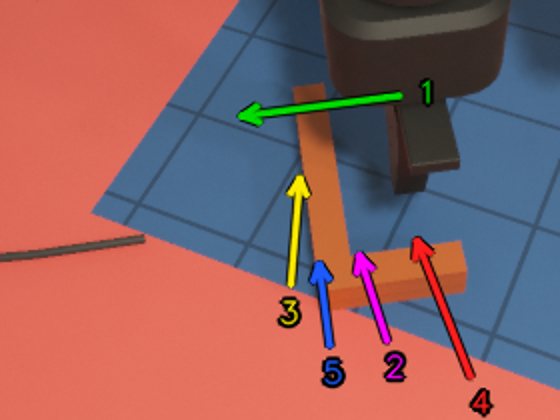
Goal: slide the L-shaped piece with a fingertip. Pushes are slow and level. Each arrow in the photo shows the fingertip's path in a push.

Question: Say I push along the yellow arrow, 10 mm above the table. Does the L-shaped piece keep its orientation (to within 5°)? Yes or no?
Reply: Yes
